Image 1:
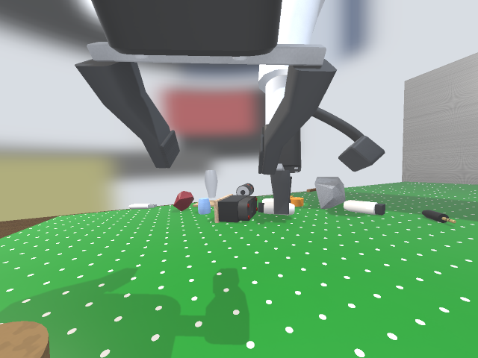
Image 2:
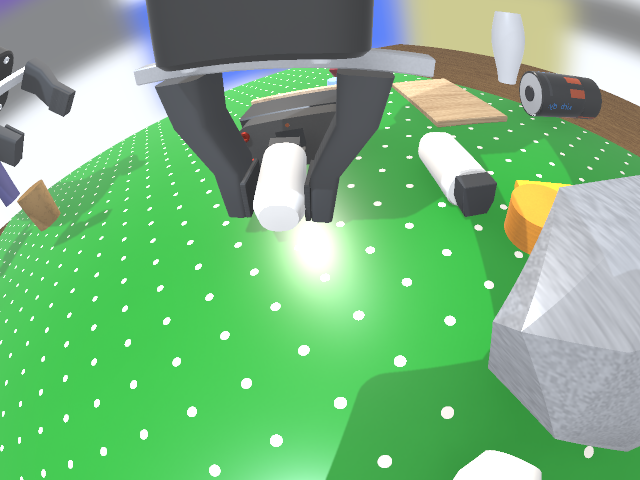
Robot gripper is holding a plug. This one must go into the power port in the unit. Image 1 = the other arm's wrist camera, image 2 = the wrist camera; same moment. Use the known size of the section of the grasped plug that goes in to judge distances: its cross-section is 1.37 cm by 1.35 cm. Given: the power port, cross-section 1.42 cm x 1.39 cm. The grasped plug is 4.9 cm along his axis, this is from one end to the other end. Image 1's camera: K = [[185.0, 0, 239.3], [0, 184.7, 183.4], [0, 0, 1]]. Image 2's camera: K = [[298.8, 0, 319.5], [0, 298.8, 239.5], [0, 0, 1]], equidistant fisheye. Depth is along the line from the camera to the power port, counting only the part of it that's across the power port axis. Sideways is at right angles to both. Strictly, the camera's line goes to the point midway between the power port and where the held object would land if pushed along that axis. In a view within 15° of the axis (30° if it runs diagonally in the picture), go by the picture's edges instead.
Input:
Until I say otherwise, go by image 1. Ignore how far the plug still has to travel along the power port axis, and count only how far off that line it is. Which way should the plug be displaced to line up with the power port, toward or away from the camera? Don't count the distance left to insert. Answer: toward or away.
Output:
away
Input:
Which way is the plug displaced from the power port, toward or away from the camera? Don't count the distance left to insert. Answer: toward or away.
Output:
toward
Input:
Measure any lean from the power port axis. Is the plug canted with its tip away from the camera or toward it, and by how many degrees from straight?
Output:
Tip toward the camera, 8°
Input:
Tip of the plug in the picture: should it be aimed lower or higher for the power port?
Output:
lower
